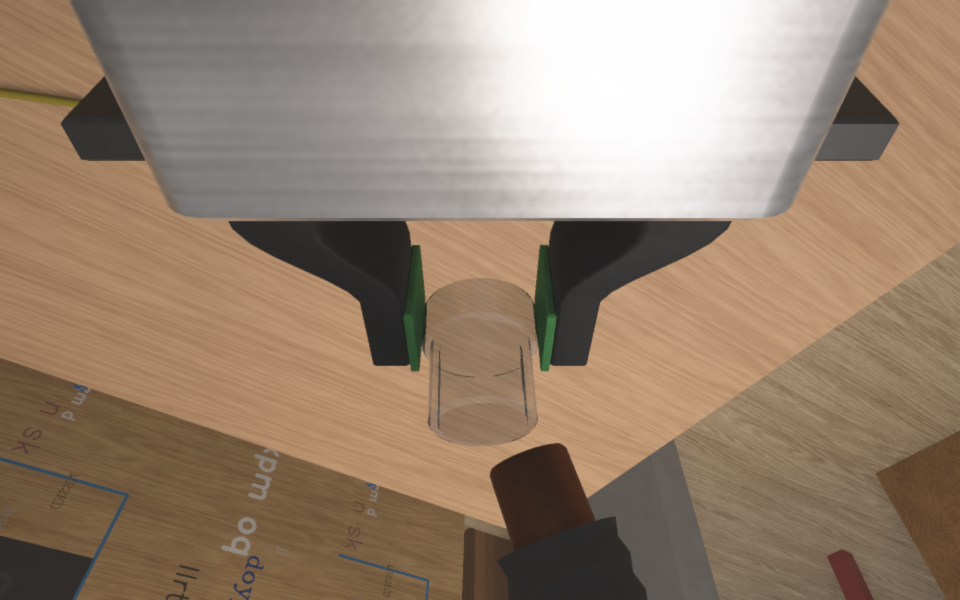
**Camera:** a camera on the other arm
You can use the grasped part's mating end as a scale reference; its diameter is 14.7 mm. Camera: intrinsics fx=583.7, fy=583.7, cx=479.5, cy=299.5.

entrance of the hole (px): (482, 424)
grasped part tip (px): (527, 459)
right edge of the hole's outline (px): (528, 422)
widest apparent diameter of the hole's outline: 90 px
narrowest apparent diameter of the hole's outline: 40 px
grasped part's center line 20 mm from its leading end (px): (569, 575)
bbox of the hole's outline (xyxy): [437, 403, 528, 443]
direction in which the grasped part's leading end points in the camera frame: [-0.31, -0.83, 0.46]
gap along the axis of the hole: 3 mm
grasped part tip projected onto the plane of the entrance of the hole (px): (525, 443)
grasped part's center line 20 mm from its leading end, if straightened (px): (536, 579)
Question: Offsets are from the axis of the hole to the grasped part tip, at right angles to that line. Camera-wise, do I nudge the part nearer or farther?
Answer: nearer
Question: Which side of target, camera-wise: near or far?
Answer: Far.
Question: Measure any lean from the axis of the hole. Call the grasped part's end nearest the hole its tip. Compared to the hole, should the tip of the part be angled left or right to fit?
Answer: Right.
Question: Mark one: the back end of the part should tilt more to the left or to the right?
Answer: left
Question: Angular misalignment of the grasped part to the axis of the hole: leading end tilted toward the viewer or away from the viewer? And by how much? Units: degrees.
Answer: toward, 9°
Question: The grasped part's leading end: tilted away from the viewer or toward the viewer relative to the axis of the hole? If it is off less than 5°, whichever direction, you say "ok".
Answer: toward
